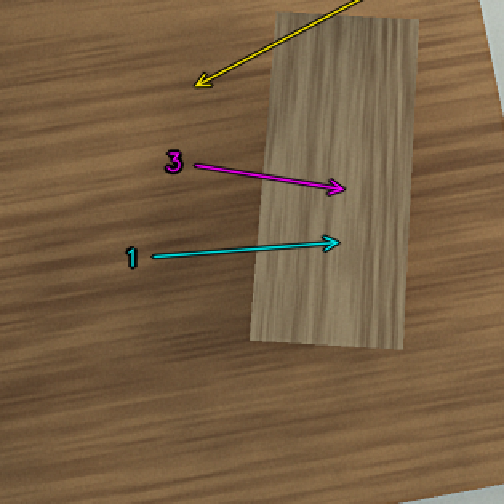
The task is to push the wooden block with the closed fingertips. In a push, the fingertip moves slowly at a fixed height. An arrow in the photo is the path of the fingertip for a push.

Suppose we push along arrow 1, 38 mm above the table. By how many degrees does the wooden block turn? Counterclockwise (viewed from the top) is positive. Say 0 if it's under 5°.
29
